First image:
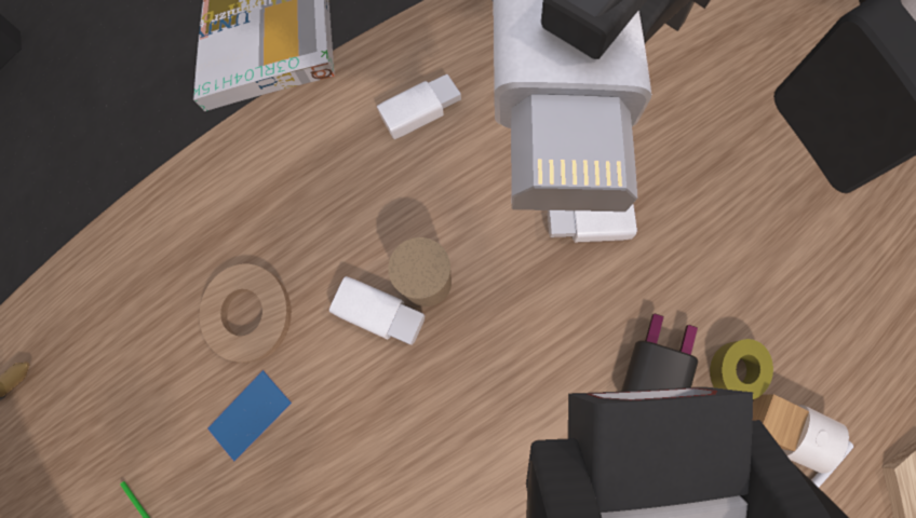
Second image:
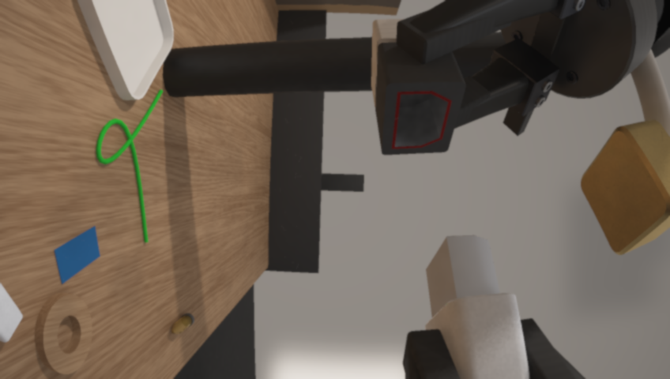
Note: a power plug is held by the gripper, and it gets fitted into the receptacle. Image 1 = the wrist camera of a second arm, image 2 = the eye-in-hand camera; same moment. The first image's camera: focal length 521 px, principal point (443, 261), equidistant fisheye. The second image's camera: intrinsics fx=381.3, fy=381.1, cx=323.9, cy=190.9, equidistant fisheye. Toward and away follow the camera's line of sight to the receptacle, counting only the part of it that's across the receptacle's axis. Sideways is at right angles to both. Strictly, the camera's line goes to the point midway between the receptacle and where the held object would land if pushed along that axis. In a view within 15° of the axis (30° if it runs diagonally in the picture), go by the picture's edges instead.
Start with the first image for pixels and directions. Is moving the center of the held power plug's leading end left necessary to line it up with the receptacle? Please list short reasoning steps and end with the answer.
Tip at (575, 200), receptacle at (657, 394)
Gap along the axis ≈ 28.2 mm
Pushed straight in, it lands at (578, 402)
Its miss has a component of 78.3 px left
Scale that way ≈ 6.81 px/mm
Offset = 78.3 / 6.81 = 11.5 mm
So: no
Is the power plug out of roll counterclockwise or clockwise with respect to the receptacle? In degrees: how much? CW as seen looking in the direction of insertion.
clockwise, 5°
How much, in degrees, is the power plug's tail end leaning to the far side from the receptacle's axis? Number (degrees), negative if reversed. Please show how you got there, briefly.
If it were straight, the power plug would be seen about 106° from end-on
It's seen about 107° from end-on
Its tail end leans 107 - 106 = 1° to the far side, so its tip points to the near side
So: 1
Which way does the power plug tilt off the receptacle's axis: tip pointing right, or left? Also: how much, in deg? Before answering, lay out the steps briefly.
Tip at (575, 200)
20 mm back along its center line: (568, 78)
If it were straight, that would be at (566, 77)
The difference has a component of 2.3 px right
At about 6.37 px/mm, that's 2.3 / 6.37 = 0.4 mm
Its tail end leans asin(0.4 / 20) = 1° that way, so its tip points left
So: left, 1°
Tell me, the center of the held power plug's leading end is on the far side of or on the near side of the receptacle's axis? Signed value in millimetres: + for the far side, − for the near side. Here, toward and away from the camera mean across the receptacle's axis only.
-10.4
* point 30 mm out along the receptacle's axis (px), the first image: (650, 203)
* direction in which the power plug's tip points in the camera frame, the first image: [-0.03, 0.98, -0.18]
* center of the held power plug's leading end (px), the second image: (457, 252)
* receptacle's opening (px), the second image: (420, 121)
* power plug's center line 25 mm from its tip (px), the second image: (473, 358)
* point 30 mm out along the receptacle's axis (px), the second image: (445, 234)
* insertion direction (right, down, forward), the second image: [-0.02, -0.84, 0.54]
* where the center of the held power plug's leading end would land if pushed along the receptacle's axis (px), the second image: (436, 156)
